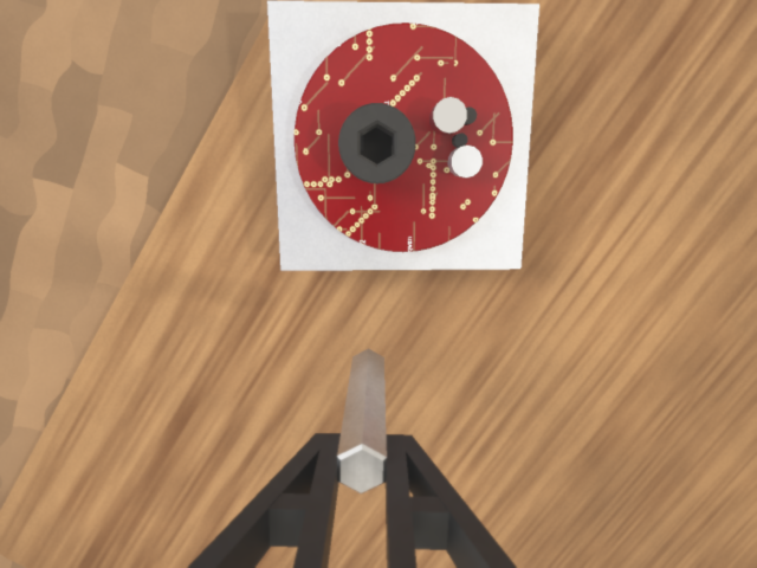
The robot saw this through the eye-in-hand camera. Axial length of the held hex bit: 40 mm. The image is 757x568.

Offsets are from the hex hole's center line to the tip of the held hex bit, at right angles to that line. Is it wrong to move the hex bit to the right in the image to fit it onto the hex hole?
No
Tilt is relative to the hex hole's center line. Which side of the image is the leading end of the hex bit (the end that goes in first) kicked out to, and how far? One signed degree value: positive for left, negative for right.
-2°
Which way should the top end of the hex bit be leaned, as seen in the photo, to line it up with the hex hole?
Right
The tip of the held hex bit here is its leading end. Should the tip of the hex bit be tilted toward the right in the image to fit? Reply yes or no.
no
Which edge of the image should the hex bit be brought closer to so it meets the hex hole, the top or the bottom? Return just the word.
top
